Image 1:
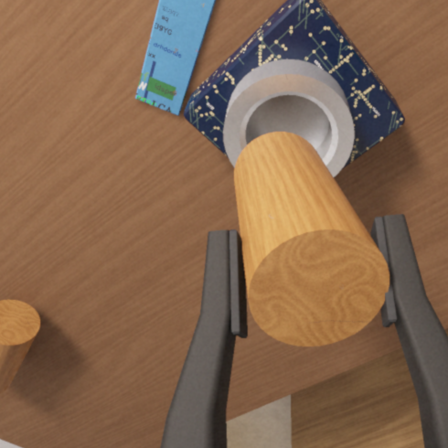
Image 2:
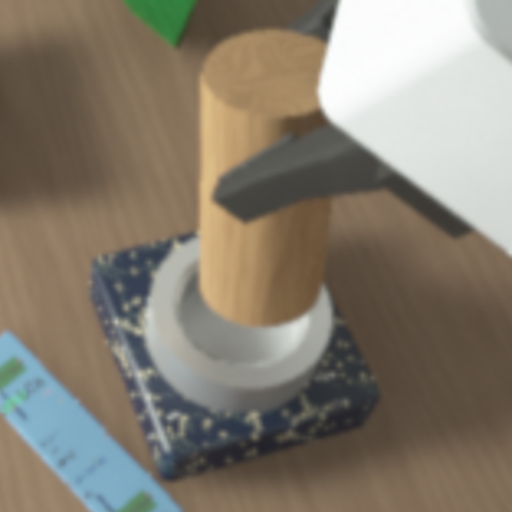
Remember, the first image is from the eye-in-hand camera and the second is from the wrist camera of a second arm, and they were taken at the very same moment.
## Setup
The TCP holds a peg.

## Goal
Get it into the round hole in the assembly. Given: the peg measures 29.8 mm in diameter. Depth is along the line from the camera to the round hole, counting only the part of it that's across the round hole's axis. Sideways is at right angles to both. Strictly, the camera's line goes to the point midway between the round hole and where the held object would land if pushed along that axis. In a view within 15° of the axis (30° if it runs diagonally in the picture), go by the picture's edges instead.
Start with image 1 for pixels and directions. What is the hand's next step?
Tilt the peg's rear end 8° to the left and 10° away from the viewer, pivoting on its tip. Move the peg 3.6 mm to the right and 3.1 mm toward the viewer. Then push it straight in.
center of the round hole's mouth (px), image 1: (288, 139)
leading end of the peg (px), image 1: (278, 175)
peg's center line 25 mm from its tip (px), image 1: (290, 208)
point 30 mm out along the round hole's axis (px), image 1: (290, 184)
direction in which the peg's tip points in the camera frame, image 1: [-0.16, -0.49, 0.86]
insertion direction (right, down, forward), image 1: [-0.02, -0.64, 0.77]
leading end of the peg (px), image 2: (260, 281)
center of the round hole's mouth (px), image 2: (240, 306)
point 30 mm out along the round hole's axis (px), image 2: (259, 243)
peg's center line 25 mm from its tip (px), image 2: (264, 209)
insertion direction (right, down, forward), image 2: [0.01, 0.58, 0.82]
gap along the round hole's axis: 19.7 mm
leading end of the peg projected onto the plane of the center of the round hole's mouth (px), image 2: (247, 321)
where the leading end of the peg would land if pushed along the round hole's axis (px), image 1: (279, 147)
